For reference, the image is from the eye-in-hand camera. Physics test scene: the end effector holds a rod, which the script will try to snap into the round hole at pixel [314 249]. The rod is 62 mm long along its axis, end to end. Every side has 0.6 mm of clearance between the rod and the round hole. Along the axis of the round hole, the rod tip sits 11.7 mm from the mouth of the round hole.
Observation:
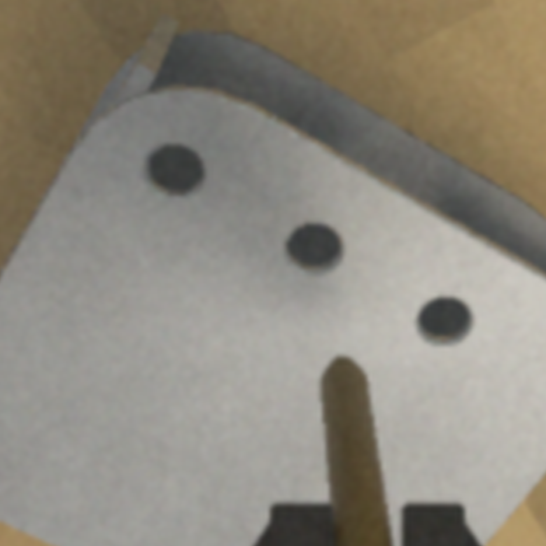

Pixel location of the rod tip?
[341, 366]
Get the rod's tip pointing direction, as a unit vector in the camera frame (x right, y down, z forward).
[-0.09, -0.39, 0.91]
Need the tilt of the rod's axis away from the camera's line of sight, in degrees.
32°
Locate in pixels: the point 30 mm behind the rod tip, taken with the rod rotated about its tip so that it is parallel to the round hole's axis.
[345, 498]
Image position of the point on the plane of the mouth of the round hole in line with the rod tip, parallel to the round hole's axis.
[340, 326]
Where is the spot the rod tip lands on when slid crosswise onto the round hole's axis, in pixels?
[313, 286]
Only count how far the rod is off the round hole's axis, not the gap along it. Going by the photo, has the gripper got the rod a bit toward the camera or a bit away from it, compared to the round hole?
A bit away from the camera, 13 mm.
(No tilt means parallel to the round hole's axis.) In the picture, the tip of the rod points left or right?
left
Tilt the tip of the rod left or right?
Right
